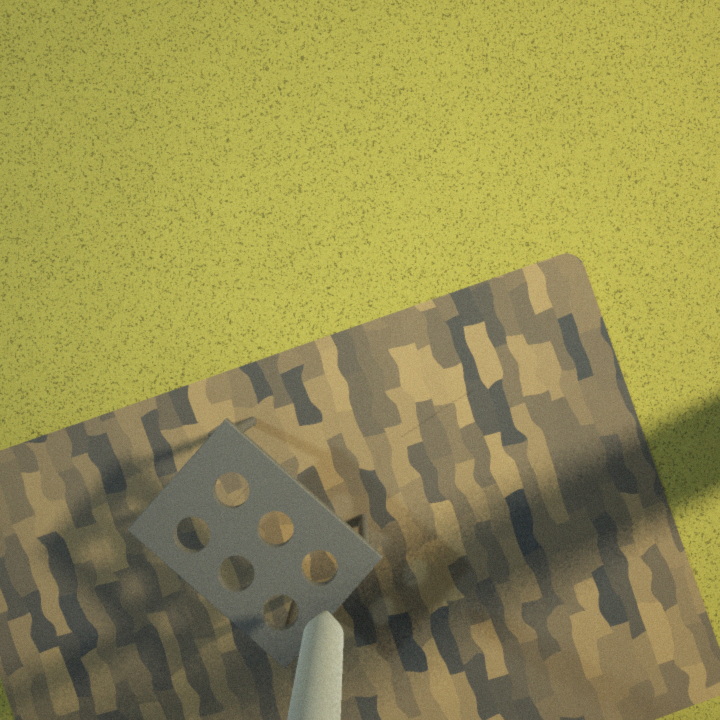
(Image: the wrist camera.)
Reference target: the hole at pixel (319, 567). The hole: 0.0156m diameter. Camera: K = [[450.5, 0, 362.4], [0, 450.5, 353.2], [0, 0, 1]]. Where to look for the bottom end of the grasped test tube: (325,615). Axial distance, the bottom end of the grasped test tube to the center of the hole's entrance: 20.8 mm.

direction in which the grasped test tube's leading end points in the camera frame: [-0.02, 0.01, 1.00]

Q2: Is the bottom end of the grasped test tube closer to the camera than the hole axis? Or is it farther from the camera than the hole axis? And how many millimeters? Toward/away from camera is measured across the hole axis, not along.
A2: 8 mm farther

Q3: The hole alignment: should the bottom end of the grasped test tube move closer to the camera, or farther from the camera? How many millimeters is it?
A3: 8 mm closer
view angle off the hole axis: 25°
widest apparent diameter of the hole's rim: 37 px
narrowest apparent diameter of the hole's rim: 36 px

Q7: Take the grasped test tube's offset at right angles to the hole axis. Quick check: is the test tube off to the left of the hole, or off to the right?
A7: It's off to the right.
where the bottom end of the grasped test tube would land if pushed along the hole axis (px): (328,587)
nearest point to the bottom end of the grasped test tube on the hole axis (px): (314,593)
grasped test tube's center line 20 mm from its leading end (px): (321,649)
